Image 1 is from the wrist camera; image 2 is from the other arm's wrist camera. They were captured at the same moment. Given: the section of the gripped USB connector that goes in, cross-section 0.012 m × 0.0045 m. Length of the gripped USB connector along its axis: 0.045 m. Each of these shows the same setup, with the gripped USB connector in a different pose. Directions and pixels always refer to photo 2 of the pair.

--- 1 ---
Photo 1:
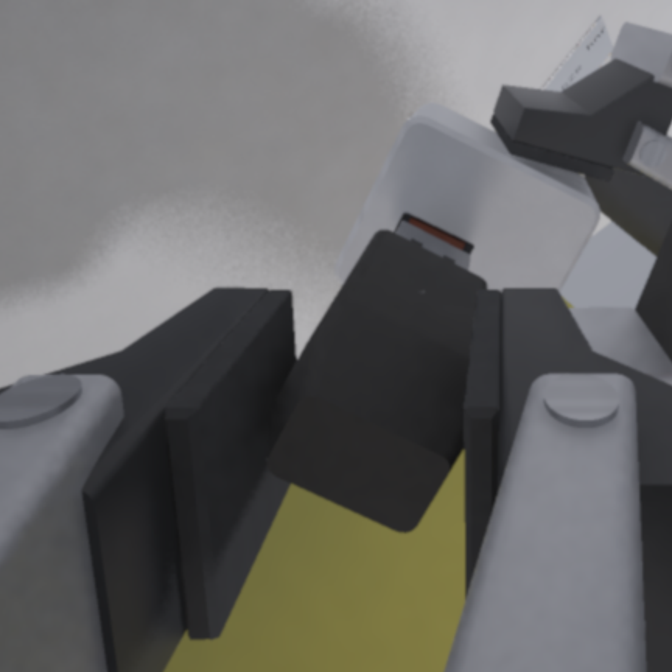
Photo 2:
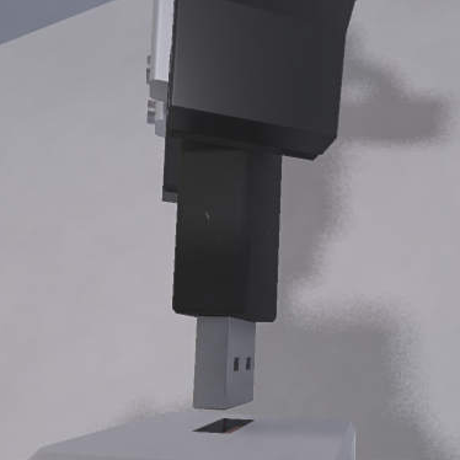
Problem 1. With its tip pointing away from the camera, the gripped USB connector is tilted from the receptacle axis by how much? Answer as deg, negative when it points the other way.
0
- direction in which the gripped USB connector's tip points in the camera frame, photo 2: [-0.03, 1.00, -0.07]

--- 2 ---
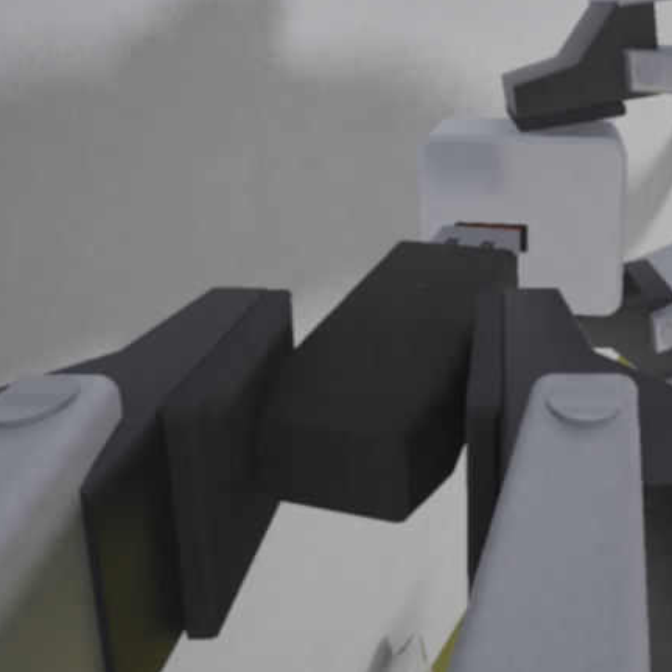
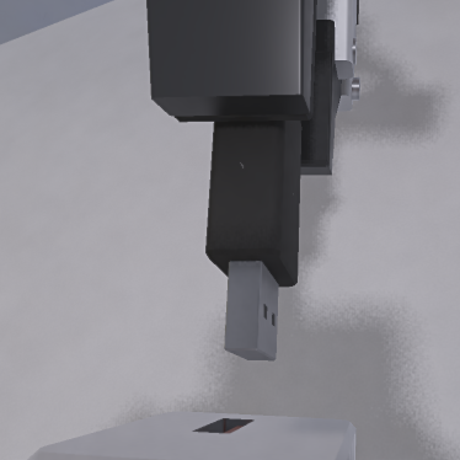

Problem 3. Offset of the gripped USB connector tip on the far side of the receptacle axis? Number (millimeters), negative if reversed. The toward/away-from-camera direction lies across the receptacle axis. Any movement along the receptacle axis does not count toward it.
-1

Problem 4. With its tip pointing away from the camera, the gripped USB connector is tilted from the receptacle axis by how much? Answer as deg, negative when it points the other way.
-7
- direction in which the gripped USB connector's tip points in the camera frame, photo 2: [-0.02, 0.98, -0.19]

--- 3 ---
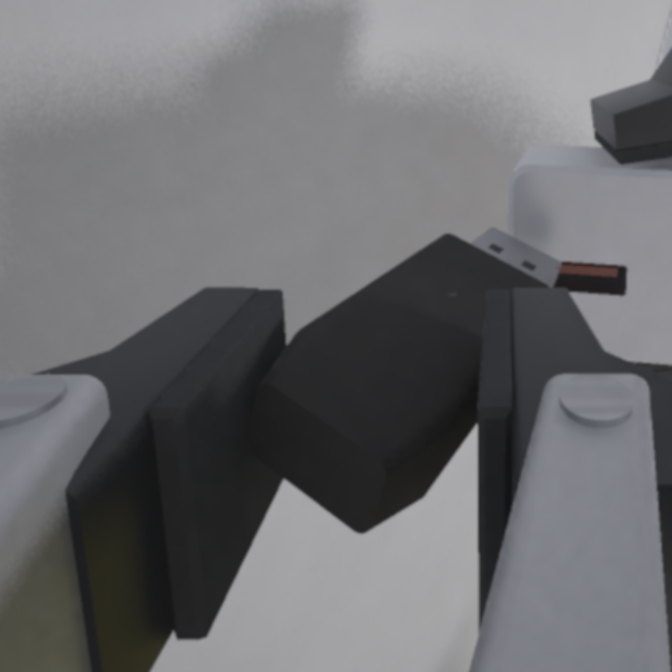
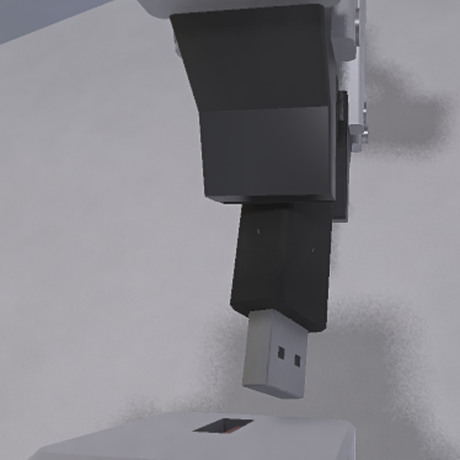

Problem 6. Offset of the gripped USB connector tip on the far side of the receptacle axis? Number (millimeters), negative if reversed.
8

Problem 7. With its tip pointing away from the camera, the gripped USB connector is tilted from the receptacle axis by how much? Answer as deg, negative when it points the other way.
-14
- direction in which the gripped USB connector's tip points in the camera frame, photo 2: [-0.06, 0.95, -0.30]

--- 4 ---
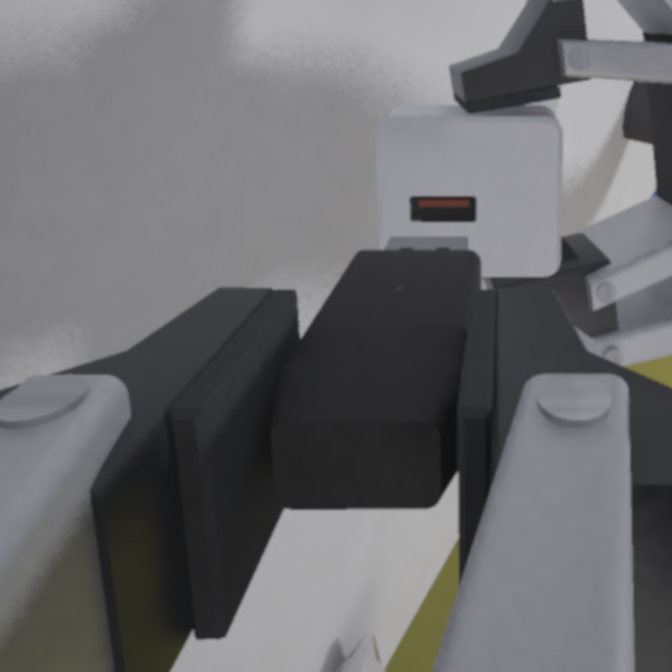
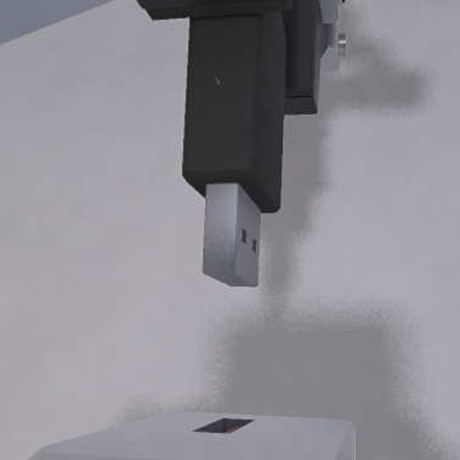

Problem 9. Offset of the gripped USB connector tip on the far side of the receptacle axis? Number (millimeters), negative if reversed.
0

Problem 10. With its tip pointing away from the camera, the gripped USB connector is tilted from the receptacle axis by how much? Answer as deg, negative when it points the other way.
0
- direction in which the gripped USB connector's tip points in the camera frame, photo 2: [-0.03, 1.00, -0.07]

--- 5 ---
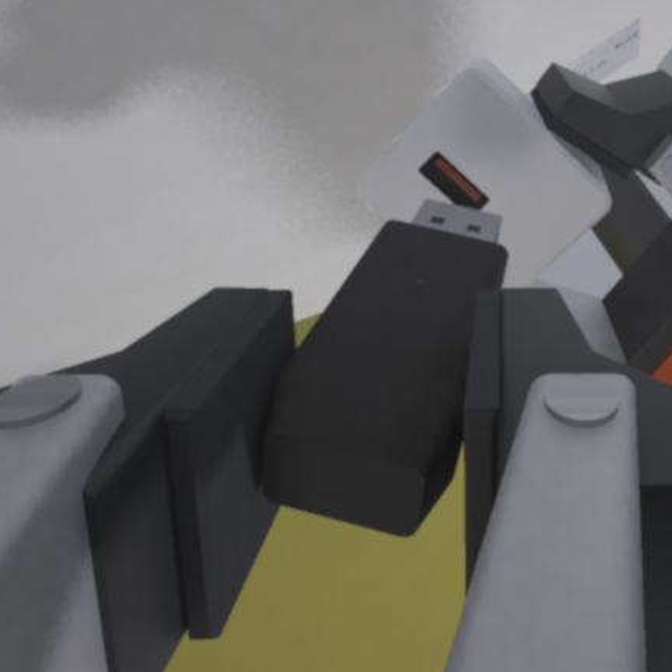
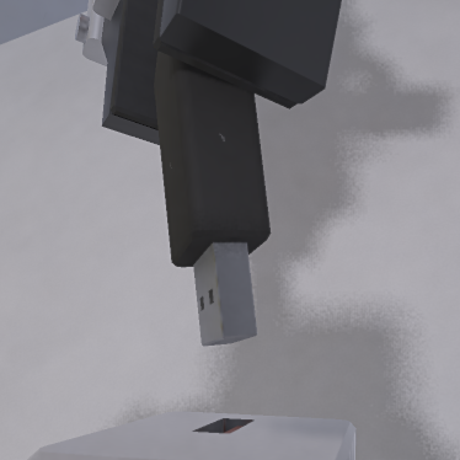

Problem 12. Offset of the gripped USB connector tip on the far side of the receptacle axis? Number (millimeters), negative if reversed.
-3

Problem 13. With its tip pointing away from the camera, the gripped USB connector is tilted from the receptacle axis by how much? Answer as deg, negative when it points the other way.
-2
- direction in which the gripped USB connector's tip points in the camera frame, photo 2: [0.12, 0.99, -0.08]
